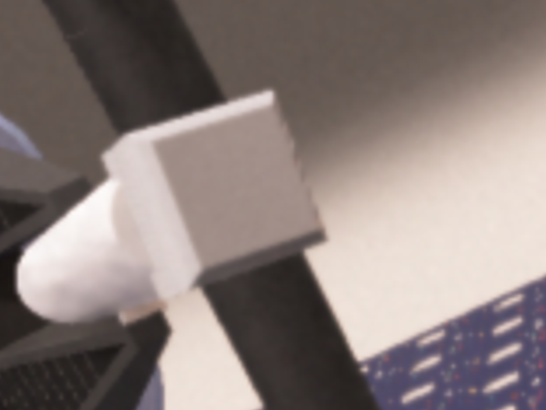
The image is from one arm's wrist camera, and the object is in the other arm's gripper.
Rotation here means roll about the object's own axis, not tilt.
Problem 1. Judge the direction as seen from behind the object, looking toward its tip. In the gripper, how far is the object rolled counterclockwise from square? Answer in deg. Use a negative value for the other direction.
+8

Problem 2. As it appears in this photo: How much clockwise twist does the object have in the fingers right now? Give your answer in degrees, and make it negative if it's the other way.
+8
